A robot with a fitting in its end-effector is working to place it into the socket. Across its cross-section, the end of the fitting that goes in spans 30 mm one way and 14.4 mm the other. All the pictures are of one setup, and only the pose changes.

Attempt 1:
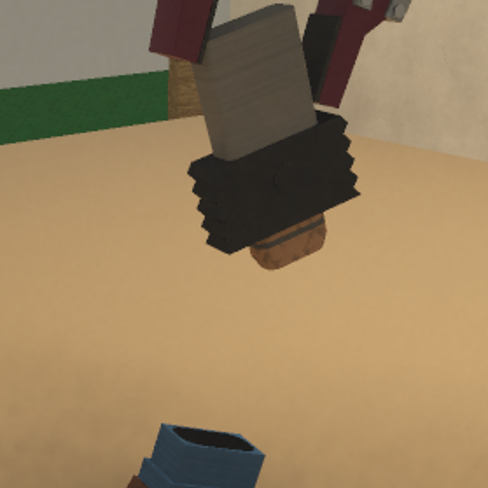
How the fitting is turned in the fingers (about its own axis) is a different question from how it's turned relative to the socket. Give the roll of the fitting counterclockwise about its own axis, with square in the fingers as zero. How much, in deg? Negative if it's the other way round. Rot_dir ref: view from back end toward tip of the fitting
-1
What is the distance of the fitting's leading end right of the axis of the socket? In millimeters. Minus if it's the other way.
+6.6
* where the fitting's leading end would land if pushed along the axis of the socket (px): [230, 441]
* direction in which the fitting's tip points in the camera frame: [0.25, 0.81, 0.53]
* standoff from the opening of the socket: 76.5 mm

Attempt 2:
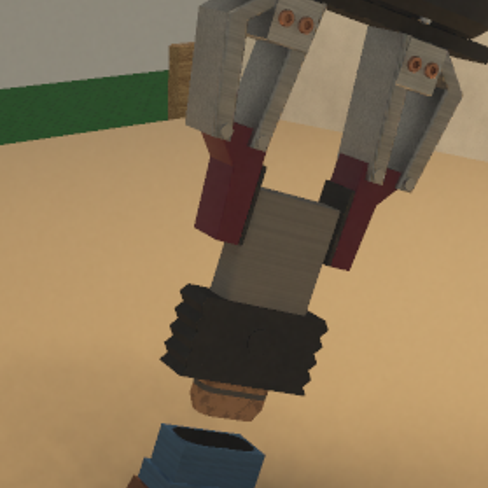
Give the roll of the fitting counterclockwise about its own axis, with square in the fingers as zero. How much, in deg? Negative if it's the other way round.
0
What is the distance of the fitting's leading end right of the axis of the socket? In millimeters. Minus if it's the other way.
0.0
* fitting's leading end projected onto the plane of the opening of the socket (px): [213, 439]
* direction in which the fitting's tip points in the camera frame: [-0.29, 0.90, 0.32]
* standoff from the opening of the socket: 11.0 mm

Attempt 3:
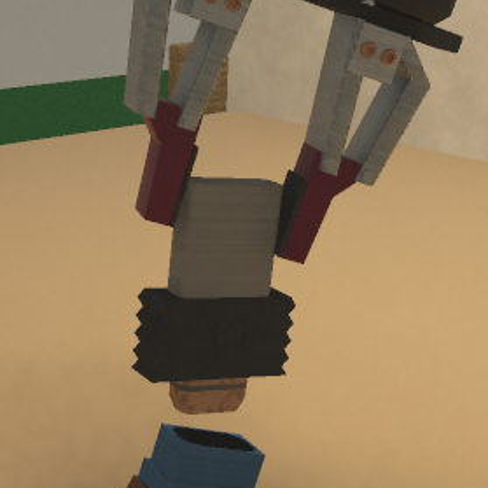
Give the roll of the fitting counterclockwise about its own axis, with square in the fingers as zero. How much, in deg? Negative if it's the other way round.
+13
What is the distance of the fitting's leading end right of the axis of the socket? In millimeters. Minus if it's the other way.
-6.7
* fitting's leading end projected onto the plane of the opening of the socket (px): [196, 436]
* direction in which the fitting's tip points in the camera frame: [-0.10, 0.92, 0.38]
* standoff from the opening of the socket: 12.1 mm

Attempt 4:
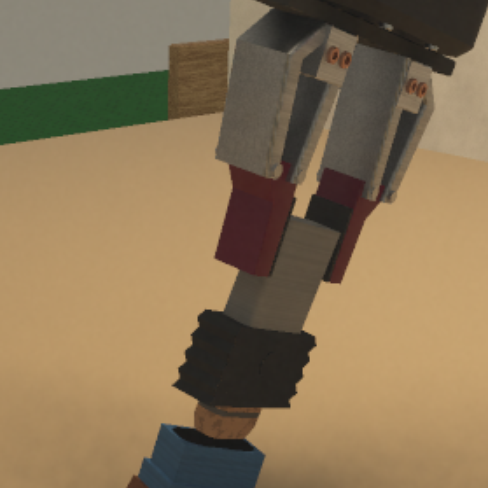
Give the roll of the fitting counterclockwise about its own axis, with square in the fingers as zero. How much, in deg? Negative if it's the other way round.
0
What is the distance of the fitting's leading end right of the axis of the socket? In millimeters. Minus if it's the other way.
+1.5
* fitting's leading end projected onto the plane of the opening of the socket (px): [216, 442]
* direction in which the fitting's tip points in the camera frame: [-0.34, 0.89, 0.29]
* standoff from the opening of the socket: 4.3 mm

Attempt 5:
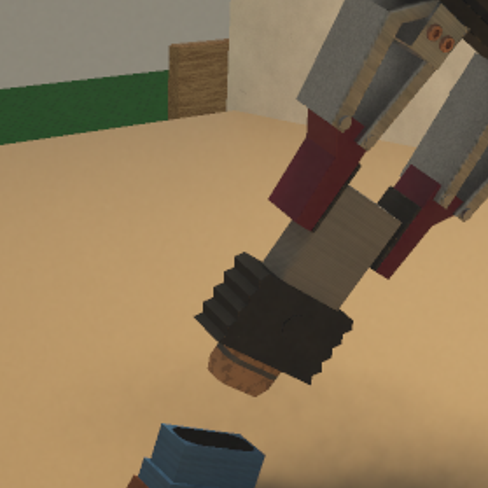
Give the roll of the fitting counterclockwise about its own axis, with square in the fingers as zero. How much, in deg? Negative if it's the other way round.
0
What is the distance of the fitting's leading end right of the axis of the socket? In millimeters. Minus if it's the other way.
0.0
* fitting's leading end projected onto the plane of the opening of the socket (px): [215, 435]
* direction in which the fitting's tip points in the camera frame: [-0.56, 0.78, 0.29]
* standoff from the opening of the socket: 22.4 mm

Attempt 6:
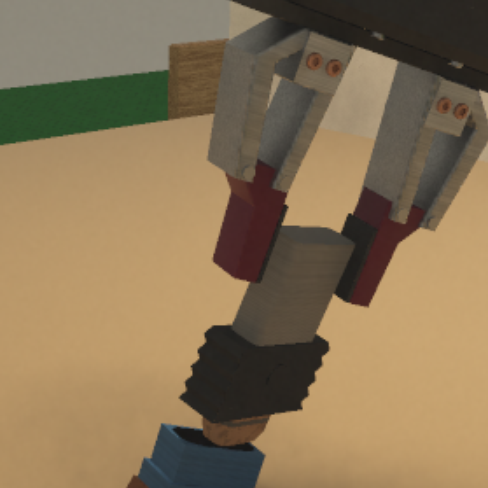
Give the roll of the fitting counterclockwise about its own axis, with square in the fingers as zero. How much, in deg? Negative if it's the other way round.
+22
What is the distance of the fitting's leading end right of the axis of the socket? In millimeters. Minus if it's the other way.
+5.2
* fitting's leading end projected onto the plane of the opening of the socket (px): [226, 441]
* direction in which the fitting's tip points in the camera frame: [-0.35, 0.82, 0.45]
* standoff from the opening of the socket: 2.4 mm

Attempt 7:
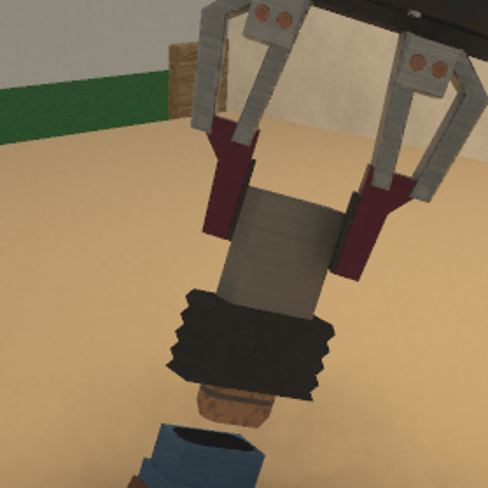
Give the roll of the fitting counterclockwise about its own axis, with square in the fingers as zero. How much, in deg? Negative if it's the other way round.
+31
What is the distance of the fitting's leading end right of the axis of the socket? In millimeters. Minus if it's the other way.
+3.5
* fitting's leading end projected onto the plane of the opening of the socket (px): [220, 445]
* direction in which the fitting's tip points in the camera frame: [-0.28, 0.91, 0.30]
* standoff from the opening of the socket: 10.8 mm
